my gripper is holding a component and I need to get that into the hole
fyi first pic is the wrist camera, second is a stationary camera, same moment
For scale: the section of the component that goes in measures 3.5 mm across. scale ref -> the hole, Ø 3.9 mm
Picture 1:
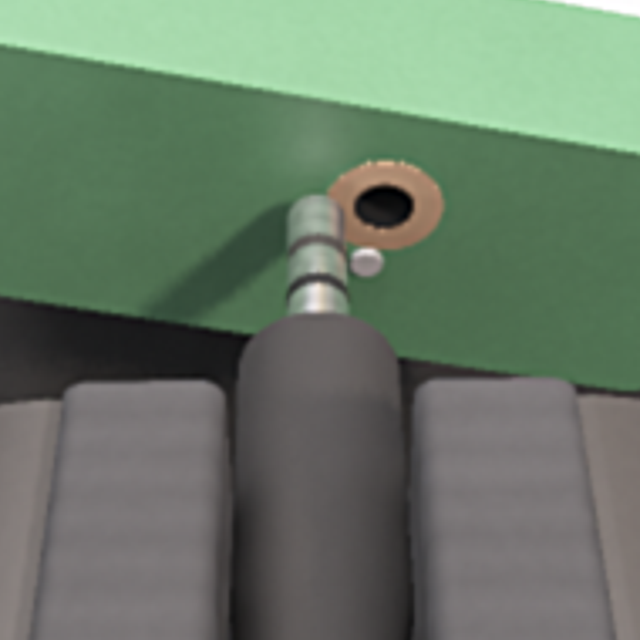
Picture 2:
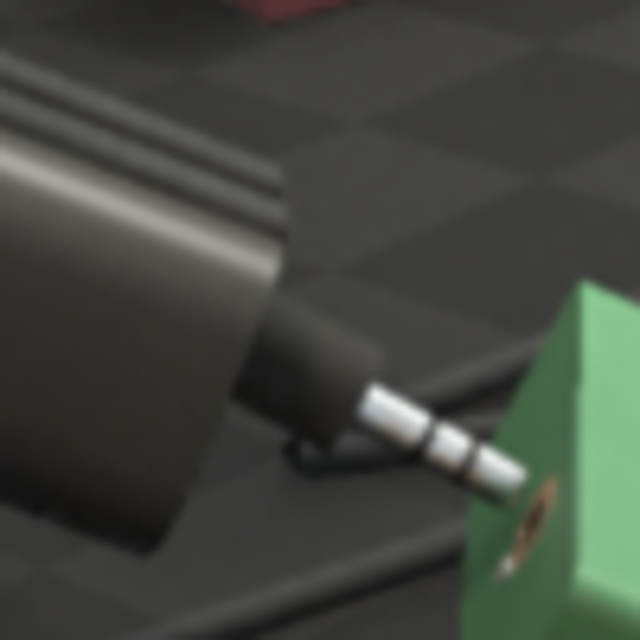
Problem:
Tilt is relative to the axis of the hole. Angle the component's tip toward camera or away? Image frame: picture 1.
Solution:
toward
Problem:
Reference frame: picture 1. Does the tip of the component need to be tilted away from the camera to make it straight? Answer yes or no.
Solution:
no
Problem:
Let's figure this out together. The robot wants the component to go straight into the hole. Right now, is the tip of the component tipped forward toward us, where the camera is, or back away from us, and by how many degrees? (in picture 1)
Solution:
Back away from us, 5 degrees.
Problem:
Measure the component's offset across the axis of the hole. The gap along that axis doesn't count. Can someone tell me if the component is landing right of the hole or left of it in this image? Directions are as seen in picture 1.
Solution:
It's landing left of it.
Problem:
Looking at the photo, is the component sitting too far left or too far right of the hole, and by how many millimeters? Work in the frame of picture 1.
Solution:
Too far left, 4 mm
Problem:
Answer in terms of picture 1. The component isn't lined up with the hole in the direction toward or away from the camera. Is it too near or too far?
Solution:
Too near
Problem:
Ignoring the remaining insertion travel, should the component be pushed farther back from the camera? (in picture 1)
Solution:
Yes.
